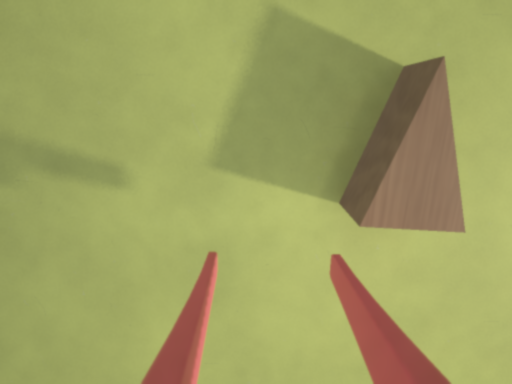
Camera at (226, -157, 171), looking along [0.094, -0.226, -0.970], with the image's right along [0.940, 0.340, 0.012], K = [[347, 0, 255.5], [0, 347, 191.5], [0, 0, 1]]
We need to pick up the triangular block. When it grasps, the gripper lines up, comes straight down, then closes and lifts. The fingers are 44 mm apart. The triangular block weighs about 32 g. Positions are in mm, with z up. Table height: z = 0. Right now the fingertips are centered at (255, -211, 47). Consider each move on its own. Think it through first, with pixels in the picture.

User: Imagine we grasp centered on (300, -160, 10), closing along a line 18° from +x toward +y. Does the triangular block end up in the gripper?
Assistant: Open fingertips: (350, 164) and (442, 166)
Their height above the table: 10 mm
Way in: clear.
The fingers overlap it by 25 mm from their tips.
Width at the pads: 32 mm
Once gripped, the pads press on it about 20° from head-on.
Weight: about 32 g
Center of mass: (403, 168), 0 mm horizontally from the middle of where it's gripped
The pads can hold that.
Answer: Yes

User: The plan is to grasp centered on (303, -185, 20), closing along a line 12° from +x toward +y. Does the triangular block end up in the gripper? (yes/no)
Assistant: Open fingertips: (341, 215) and (434, 227)
Their height above the table: 20 mm
Way in: a finger hits the triangular block at (461, 231).
Answer: no

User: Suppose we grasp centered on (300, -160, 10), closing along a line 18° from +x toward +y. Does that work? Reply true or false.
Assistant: Open fingertips: (350, 164) and (443, 166)
Their height above the table: 10 mm
Way in: clear.
The fingers overlap it by 26 mm from their tips.
Width at the pads: 32 mm
Once gripped, the pads press on it about 20° from head-on.
Weight: about 32 g
Center of mass: (403, 168), 0 mm horizontally from the middle of where it's gripped
The pads can hold that.
Answer: true

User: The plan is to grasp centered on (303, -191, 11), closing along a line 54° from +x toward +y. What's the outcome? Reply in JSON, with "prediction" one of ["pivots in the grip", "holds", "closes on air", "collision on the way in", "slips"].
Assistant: Open fingertips: (337, 250) and (415, 202)
Their height above the table: 11 mm
Way in: a finger hits the triangular block at (446, 225).
Answer: {"prediction": "collision on the way in"}

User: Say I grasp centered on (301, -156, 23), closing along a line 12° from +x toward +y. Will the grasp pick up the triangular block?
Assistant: Open fingertips: (364, 155) and (463, 168)
Their height above the table: 23 mm
Way in: clear.
The fingers overlap it by 12 mm from their tips.
Width at the pads: 29 mm
Once gripped, the pads press on it about 20° from head-on.
Weight: about 32 g
Center of mass: (403, 168), 4 mm horizontally from the middle of where it's gripped
The pads can hold that.
Answer: Yes

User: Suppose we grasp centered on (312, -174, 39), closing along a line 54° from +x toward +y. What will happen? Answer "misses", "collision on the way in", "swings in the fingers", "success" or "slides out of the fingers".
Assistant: Open fingertips: (390, 248) and (487, 189)
Their height above the table: 39 mm
Way in: clear.
Between the pads: nothing. They close 3 mm short of it.
Answer: misses
